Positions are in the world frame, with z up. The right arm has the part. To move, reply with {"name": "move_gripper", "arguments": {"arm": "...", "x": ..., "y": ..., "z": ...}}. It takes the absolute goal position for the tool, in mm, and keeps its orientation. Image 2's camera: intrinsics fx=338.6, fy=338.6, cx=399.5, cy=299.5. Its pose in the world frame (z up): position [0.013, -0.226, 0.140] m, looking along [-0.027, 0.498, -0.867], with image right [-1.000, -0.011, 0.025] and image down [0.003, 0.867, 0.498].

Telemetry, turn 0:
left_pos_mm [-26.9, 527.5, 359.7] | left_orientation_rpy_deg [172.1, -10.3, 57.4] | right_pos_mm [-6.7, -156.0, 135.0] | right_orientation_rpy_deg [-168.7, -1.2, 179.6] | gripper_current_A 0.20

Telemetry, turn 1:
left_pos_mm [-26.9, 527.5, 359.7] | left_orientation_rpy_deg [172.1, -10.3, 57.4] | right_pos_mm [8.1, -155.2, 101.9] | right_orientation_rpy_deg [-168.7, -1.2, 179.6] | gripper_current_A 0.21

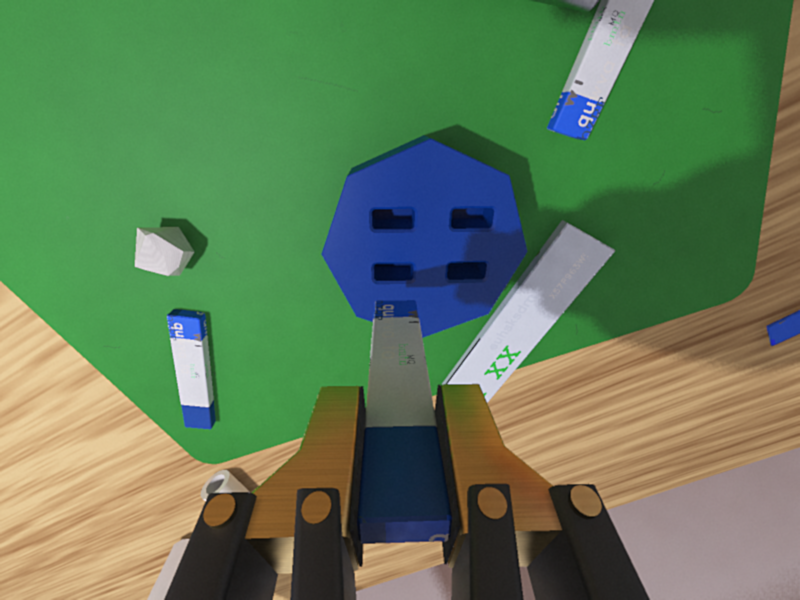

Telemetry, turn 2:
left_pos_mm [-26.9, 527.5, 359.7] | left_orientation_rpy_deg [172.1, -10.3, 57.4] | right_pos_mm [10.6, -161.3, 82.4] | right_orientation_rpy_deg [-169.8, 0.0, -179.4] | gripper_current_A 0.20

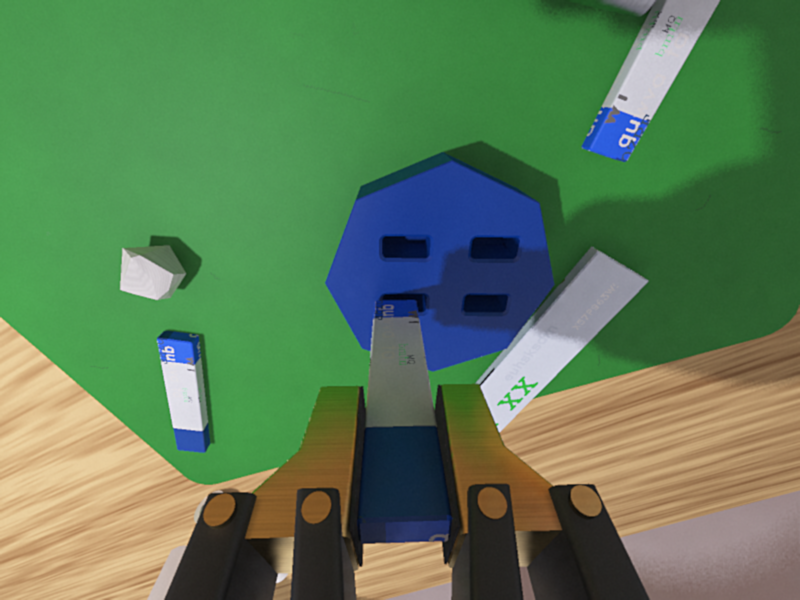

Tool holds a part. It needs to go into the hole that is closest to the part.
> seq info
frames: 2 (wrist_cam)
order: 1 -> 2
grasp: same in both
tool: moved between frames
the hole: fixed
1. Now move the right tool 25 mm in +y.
{"name": "move_gripper", "arguments": {"arm": "right", "x": 10.6, "y": -136.3, "z": 82.4}}

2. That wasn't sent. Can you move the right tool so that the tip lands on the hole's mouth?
{"name": "move_gripper", "arguments": {"arm": "right", "x": 7.0, "y": -161.5, "z": 80.1}}
